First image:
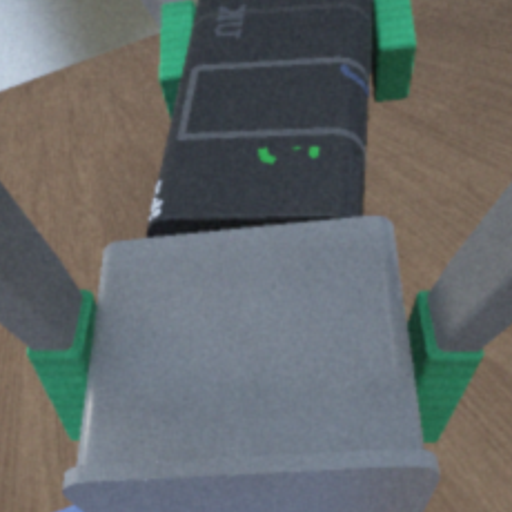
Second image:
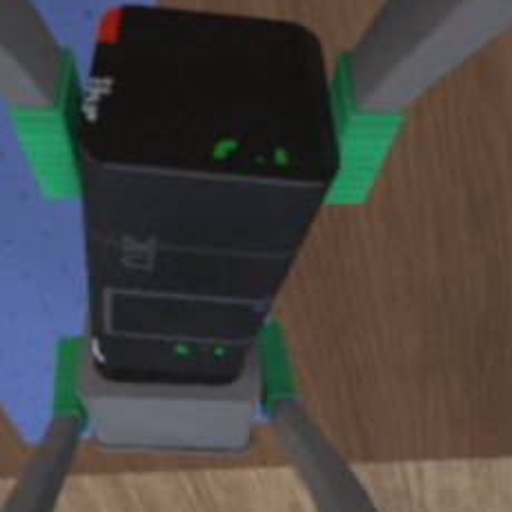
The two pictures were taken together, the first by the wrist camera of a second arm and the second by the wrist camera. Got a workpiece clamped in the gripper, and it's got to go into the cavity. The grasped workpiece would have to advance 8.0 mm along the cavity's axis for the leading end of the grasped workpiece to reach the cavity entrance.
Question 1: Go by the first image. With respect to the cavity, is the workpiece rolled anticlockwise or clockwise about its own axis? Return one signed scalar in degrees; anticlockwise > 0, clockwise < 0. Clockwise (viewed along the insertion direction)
0
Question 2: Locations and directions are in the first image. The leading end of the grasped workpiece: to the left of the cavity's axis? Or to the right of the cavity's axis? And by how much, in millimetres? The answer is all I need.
right, 0.3 mm
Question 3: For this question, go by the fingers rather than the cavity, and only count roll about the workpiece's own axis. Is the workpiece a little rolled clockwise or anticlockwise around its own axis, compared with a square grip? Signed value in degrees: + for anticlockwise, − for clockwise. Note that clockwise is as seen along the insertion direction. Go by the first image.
0
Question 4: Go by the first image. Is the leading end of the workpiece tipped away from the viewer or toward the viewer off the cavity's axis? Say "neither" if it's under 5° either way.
neither
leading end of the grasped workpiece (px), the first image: (259, 291)
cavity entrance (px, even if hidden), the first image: (258, 322)
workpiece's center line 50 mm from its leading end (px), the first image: (280, 122)
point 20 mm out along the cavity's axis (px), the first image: (257, 247)
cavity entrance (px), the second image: (171, 314)
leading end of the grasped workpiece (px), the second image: (171, 300)
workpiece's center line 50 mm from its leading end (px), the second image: (192, 185)
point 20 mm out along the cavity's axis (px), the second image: (169, 277)
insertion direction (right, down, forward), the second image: [0.02, 0.60, 0.80]
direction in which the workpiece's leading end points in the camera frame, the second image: [-0.09, 0.58, 0.81]
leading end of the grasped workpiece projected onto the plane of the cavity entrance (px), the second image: (172, 314)
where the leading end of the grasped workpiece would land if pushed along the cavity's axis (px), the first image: (259, 322)
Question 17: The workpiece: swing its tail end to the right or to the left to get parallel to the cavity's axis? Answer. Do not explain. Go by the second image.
left
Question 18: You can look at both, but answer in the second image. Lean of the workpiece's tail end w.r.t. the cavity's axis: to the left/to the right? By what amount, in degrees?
right, 6°
